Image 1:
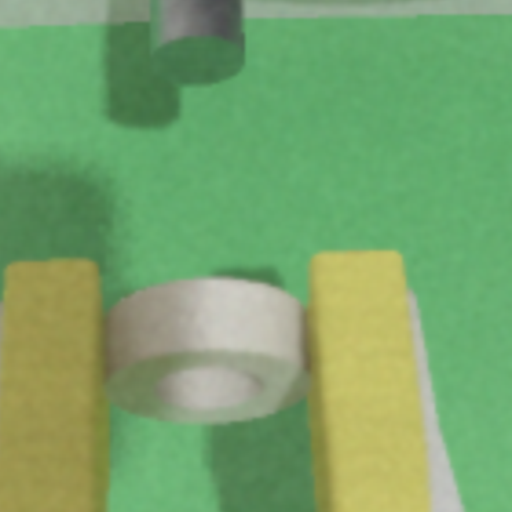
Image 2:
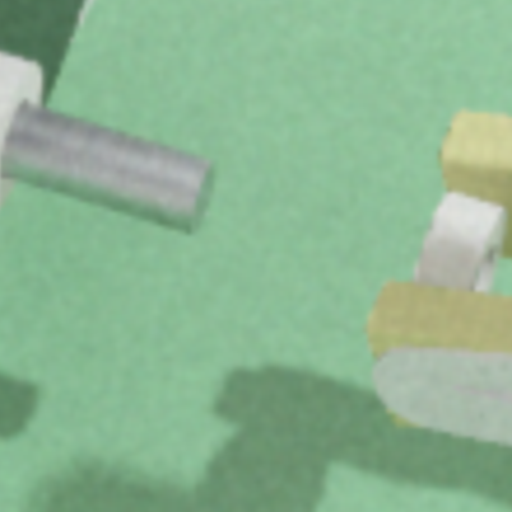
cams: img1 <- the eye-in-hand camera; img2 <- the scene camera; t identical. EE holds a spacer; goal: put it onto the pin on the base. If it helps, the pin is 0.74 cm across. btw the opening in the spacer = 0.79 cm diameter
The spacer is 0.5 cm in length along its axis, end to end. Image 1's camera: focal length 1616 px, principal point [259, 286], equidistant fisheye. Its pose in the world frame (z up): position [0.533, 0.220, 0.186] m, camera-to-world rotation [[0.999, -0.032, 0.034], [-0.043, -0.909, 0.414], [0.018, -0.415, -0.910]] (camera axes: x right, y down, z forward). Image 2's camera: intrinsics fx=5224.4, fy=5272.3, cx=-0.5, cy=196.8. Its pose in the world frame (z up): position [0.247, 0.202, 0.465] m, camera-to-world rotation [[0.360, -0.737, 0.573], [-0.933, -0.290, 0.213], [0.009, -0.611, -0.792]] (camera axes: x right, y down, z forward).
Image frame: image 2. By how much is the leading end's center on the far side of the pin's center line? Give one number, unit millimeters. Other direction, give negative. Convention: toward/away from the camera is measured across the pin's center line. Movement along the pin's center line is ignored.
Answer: +0.1
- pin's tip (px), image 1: [197, 61]
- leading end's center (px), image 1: [205, 318]
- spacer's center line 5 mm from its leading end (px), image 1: [208, 383]
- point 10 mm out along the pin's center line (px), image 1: [201, 173]
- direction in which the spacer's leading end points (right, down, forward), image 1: [-0.05, -0.91, 0.42]
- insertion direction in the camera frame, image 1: [-0.04, -0.91, 0.41]
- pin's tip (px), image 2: [203, 197]
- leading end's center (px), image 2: [426, 267]
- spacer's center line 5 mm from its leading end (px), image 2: [477, 283]
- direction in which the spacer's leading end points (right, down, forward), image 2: [-0.93, -0.29, 0.21]
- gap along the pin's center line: 21.9 mm
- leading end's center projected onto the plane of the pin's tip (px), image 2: [203, 198]
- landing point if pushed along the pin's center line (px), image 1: [197, 62]
